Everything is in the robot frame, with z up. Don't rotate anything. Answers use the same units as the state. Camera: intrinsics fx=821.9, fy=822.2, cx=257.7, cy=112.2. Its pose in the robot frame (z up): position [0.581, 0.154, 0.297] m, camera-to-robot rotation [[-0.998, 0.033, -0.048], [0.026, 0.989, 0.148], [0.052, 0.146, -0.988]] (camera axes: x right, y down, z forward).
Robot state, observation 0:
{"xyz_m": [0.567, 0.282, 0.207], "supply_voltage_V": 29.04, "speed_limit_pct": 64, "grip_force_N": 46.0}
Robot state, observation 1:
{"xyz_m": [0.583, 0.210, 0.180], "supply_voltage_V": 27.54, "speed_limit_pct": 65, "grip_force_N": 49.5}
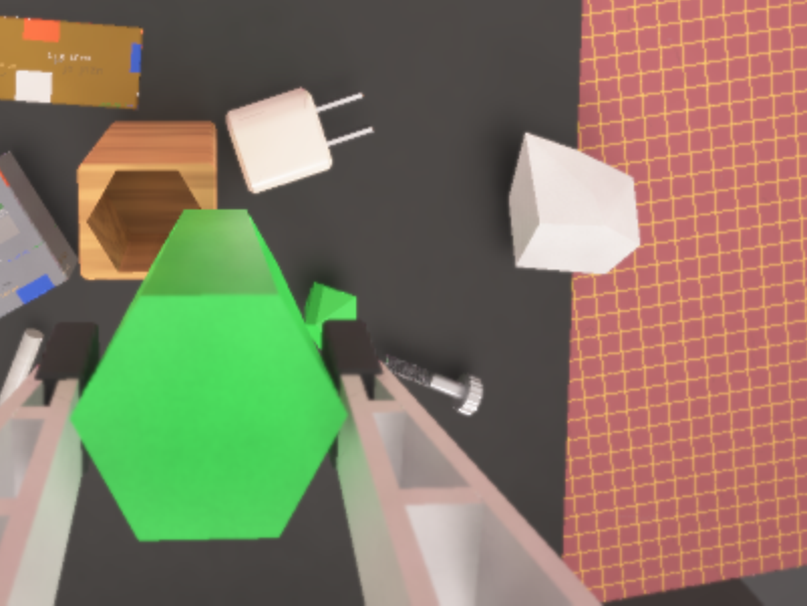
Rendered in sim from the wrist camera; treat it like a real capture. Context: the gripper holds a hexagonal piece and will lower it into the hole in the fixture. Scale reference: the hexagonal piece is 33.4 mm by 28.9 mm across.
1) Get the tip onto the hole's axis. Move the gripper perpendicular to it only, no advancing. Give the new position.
[0.602, 0.201, 0.180]
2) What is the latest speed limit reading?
65%
